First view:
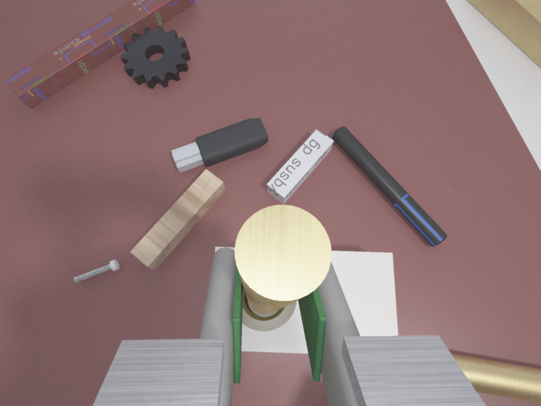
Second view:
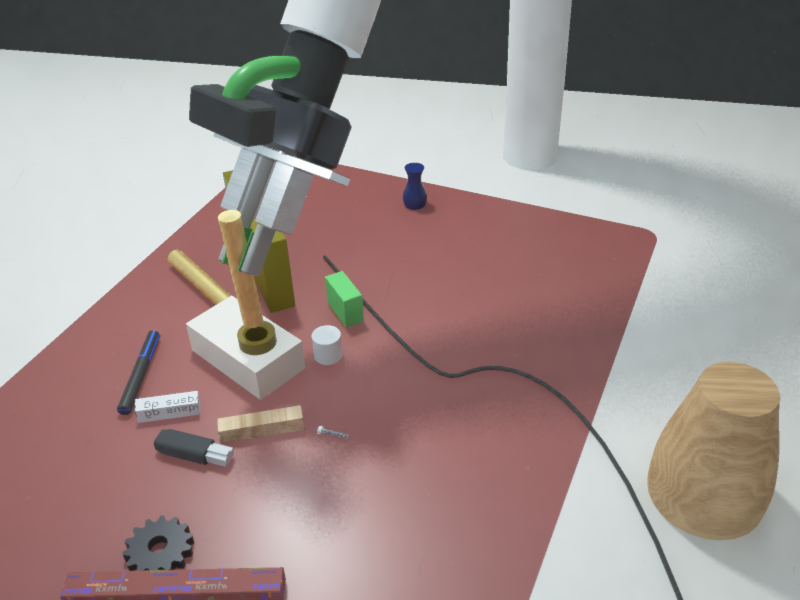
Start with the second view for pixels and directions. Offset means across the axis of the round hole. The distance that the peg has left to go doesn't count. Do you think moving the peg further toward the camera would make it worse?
No
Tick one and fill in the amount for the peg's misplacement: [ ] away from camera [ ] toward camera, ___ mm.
Away from camera, 1 mm
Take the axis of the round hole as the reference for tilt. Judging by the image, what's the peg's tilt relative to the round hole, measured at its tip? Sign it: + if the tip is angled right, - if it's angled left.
2.0°
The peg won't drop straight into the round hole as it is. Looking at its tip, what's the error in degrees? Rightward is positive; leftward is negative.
+2.0°
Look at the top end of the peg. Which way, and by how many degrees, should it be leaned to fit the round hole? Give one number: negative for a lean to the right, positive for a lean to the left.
-2.0°
